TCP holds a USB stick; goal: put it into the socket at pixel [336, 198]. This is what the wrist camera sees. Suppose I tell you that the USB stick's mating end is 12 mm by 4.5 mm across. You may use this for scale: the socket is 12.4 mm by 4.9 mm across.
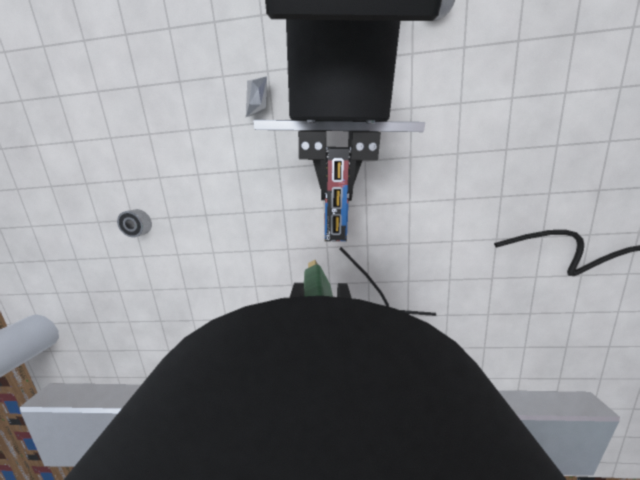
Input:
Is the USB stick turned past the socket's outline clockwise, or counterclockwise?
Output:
counterclockwise
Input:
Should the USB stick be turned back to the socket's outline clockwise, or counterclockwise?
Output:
clockwise
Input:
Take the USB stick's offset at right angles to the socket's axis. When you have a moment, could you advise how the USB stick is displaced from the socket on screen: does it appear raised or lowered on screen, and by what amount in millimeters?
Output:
Lowered, 34 mm
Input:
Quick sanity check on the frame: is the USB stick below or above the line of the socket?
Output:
Below
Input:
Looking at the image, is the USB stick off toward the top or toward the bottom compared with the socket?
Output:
It's off toward the bottom of the image.
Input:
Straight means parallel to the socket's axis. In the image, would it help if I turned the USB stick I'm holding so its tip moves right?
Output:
Yes
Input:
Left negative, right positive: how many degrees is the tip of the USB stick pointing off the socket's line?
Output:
-3°
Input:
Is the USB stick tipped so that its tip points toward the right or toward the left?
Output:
Its tip points toward the left.
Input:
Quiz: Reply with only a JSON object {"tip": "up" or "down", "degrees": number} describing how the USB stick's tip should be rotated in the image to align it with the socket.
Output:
{"tip": "up", "degrees": 2}
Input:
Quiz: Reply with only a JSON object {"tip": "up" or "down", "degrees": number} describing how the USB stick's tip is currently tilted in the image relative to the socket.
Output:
{"tip": "down", "degrees": 2}
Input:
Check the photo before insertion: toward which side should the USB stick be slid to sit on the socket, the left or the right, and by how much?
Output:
The right, 13 mm
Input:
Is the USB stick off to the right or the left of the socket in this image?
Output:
The left
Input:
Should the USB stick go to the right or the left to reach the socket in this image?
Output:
The right
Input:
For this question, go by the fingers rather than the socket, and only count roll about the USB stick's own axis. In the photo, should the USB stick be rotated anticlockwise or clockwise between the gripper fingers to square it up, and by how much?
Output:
It should be rotated 28° clockwise between the fingers.
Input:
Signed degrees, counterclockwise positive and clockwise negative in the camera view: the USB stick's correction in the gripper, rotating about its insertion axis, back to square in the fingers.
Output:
-28°
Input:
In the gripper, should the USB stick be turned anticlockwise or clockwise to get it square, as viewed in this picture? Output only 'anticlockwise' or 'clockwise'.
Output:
clockwise
